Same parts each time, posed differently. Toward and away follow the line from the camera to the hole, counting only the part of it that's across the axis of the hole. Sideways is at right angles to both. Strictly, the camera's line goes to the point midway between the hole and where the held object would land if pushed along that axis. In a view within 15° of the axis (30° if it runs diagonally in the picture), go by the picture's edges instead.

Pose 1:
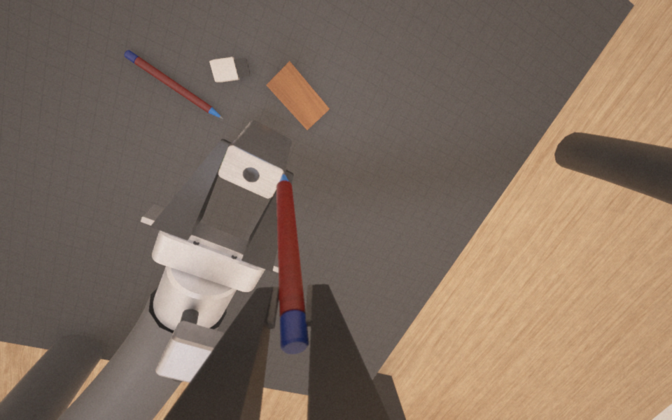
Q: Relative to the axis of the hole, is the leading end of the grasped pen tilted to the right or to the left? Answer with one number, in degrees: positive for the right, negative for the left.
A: -9.3
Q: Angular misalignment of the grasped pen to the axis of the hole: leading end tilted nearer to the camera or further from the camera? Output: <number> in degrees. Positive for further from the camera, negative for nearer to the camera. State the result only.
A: -2.3
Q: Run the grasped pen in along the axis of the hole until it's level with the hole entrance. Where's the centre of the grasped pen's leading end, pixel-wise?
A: [283, 171]
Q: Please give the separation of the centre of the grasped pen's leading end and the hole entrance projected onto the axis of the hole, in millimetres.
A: 3.5 mm

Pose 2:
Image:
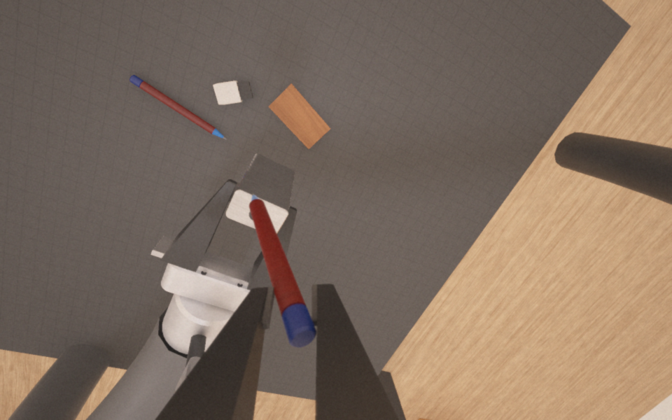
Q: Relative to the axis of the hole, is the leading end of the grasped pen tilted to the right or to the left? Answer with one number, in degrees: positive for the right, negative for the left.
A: -16.1
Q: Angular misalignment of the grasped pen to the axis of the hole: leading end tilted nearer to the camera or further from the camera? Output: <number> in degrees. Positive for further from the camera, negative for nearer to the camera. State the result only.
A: 11.2
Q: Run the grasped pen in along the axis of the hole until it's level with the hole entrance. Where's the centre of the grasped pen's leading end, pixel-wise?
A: [253, 193]
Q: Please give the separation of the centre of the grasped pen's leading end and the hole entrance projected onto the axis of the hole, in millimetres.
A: 1.1 mm

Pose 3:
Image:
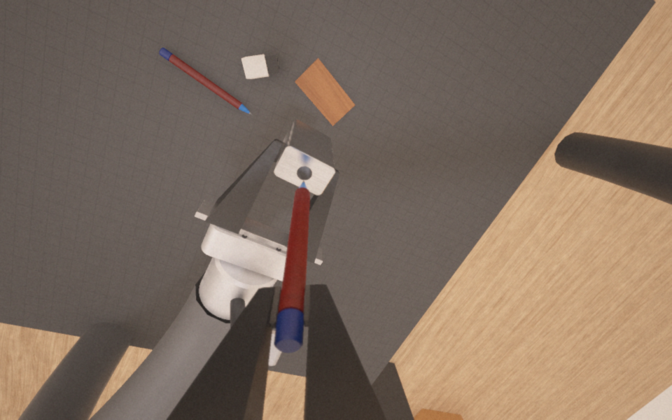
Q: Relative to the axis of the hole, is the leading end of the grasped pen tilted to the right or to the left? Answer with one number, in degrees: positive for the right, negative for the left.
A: 0.0
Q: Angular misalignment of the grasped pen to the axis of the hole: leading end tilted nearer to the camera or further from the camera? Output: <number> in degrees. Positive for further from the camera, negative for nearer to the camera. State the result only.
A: 0.0
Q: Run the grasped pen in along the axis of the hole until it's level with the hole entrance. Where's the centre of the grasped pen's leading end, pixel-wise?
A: [304, 173]
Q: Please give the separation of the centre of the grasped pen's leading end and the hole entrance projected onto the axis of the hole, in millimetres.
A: 13.3 mm

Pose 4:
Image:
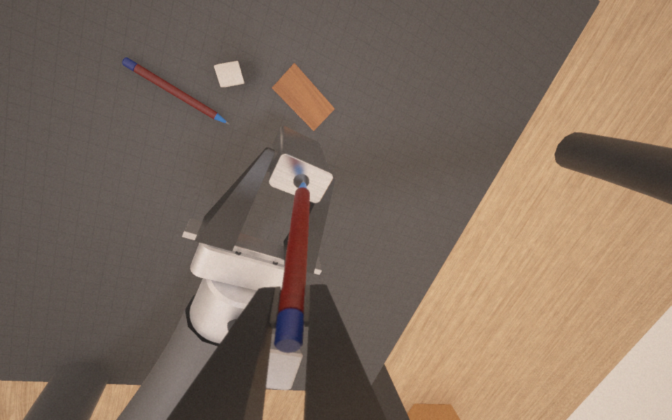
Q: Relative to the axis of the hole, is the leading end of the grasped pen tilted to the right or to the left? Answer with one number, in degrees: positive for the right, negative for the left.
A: 7.1
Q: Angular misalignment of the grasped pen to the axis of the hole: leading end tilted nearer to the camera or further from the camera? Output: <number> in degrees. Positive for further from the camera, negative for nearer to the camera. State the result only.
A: -0.4
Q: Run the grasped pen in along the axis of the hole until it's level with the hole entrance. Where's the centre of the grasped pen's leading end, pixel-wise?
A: [303, 180]
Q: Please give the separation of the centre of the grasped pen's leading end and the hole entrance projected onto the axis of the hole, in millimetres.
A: 1.4 mm

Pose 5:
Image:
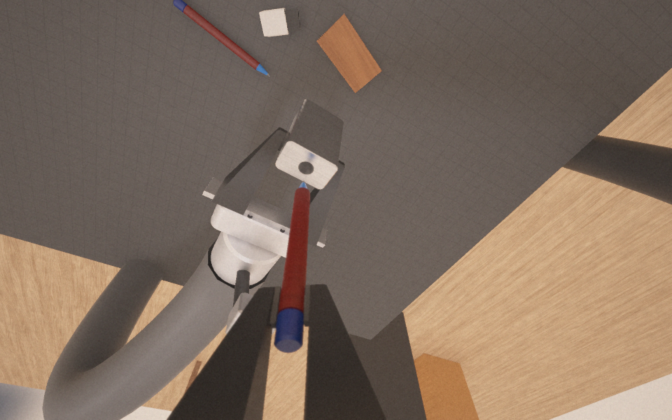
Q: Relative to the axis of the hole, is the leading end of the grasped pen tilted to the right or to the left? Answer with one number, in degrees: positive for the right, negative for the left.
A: -4.3
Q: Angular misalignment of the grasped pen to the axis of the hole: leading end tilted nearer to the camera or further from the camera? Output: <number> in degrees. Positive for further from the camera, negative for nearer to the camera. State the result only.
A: 12.7
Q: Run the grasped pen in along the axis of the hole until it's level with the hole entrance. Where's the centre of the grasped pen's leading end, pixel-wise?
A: [306, 172]
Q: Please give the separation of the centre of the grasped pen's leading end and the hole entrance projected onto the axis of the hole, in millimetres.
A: 10.5 mm

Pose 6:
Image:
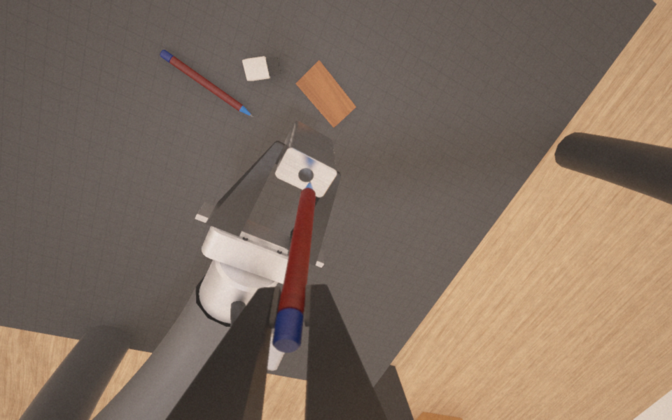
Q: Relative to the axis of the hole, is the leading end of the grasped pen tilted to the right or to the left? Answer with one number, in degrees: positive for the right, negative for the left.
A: 2.4
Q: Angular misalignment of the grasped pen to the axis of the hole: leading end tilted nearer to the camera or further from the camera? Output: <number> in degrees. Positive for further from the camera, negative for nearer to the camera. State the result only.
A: -0.4
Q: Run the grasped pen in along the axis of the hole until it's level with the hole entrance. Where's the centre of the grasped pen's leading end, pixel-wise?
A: [310, 175]
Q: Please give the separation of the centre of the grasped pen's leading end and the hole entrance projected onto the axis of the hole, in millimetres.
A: 10.9 mm
